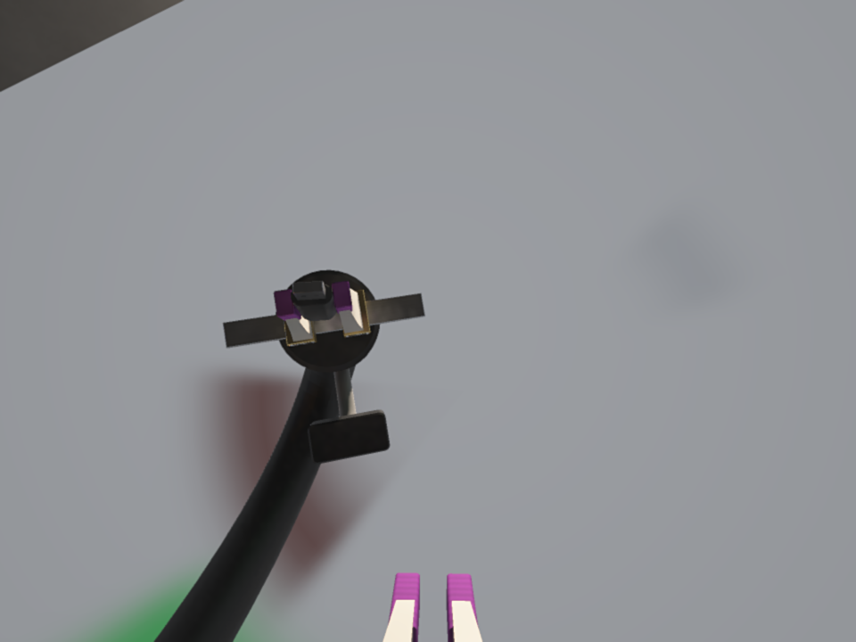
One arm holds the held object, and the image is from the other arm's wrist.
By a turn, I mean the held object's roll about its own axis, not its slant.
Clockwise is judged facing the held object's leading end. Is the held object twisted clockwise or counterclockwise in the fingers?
Clockwise
